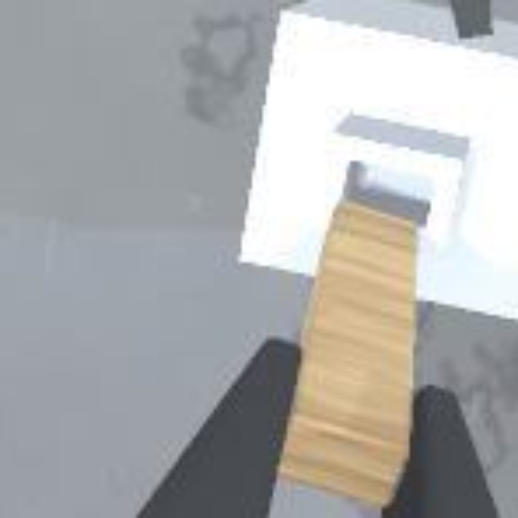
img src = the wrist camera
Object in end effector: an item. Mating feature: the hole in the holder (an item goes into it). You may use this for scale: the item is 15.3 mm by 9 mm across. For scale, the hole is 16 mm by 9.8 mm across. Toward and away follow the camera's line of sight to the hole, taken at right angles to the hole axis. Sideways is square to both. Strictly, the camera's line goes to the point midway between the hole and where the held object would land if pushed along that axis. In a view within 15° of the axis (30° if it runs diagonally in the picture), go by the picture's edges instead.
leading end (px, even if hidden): [371, 232]
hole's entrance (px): [387, 194]
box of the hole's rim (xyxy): [338, 158, 436, 230]
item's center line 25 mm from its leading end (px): [363, 287]

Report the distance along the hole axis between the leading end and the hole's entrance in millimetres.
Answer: Can't tell exactly from nearly end-on: roughly 0 to 6 mm. A side view would help.
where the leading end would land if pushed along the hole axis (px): [373, 228]
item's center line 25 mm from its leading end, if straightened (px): [351, 273]

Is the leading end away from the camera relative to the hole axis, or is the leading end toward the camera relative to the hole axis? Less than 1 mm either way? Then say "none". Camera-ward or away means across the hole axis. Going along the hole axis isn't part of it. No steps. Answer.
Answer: away

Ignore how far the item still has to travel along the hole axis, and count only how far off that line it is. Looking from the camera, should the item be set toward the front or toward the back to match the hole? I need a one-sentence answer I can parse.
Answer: It should be set toward the front.

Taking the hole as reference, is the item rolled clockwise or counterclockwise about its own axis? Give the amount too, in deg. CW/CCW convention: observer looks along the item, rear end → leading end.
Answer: 8° clockwise

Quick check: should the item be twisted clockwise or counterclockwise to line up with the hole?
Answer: counterclockwise

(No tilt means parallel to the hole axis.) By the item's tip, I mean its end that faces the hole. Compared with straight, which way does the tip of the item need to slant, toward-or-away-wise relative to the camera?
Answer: Away from the camera

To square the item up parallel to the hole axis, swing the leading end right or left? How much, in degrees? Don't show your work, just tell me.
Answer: 6° right

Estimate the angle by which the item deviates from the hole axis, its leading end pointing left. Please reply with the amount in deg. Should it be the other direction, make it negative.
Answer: +6
